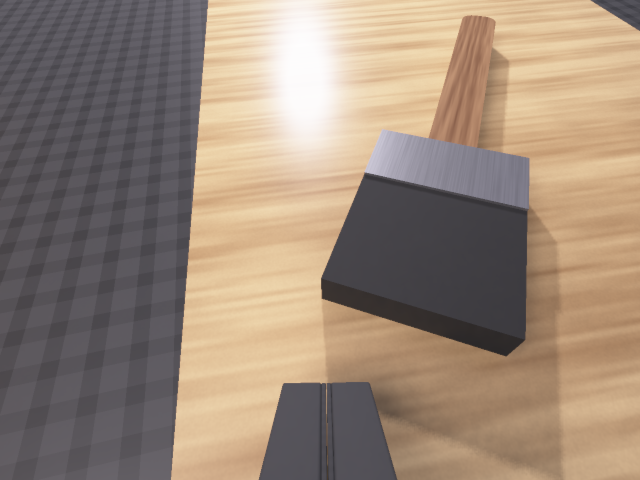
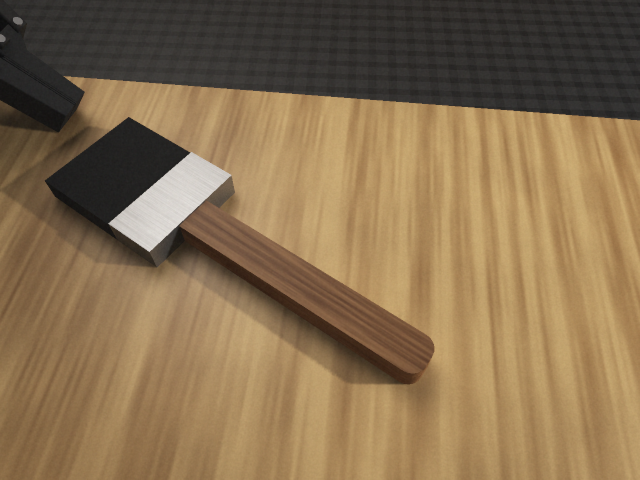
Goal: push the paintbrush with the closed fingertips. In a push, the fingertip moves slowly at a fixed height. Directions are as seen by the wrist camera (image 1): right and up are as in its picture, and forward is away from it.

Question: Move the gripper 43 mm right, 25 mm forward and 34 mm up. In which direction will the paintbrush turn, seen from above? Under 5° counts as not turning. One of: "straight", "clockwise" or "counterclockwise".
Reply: counterclockwise

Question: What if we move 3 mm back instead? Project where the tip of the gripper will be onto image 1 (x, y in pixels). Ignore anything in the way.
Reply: (326, 424)

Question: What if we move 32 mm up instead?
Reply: (325, 277)
